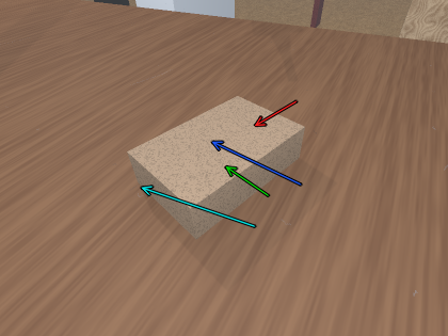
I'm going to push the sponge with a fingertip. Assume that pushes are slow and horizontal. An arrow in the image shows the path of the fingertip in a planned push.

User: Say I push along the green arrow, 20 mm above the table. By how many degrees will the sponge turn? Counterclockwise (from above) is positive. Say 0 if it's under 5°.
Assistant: -8
